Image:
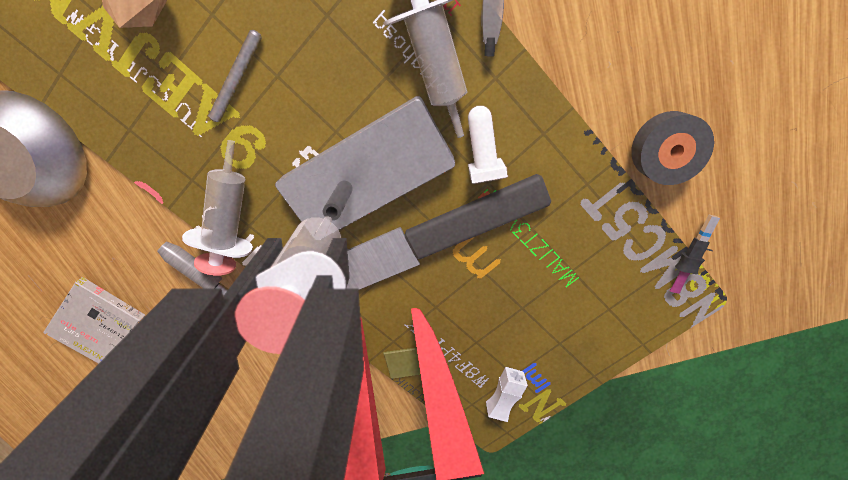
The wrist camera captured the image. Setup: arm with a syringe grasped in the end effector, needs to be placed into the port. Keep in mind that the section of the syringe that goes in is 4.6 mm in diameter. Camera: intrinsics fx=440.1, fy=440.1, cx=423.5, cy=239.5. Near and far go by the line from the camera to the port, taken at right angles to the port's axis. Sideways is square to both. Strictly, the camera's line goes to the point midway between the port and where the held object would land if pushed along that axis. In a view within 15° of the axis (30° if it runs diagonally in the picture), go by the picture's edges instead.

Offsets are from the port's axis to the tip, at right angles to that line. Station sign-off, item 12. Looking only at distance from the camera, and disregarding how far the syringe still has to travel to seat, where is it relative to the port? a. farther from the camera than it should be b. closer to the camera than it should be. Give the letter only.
b
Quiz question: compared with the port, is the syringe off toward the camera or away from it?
Toward it
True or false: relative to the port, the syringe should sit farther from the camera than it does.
True
